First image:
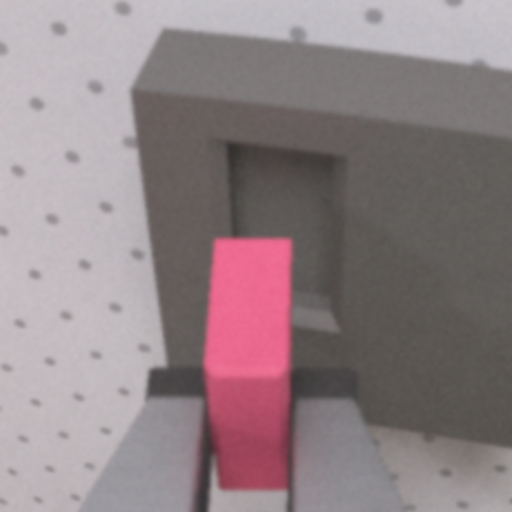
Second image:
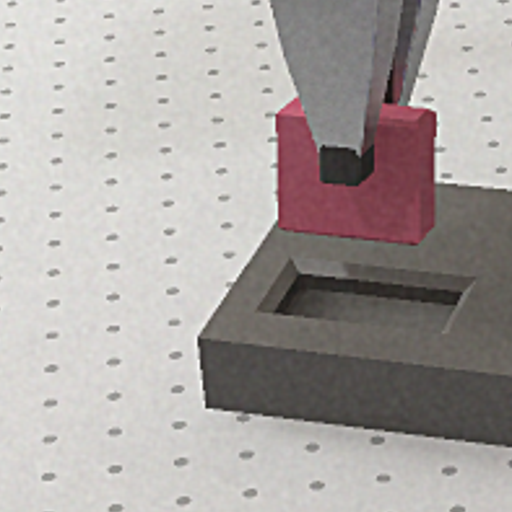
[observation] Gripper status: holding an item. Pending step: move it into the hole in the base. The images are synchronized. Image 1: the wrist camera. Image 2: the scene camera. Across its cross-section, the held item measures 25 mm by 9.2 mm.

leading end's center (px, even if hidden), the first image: (256, 302)
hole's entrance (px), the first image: (278, 241)
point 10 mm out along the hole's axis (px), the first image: (261, 292)
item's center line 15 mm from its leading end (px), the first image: (251, 392)
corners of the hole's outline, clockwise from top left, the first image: (222, 151), (331, 166), (327, 321), (232, 307)
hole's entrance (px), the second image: (367, 294)
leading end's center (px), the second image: (356, 231)
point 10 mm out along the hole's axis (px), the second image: (363, 244)
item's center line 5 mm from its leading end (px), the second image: (356, 203)
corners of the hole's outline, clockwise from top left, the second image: (297, 263), (463, 282), (439, 326), (269, 306)
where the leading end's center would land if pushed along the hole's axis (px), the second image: (362, 294)
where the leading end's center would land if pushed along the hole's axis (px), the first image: (277, 237)
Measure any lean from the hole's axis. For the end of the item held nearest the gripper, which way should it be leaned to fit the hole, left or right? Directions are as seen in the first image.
left
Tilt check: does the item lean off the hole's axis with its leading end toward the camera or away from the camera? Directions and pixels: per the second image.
toward
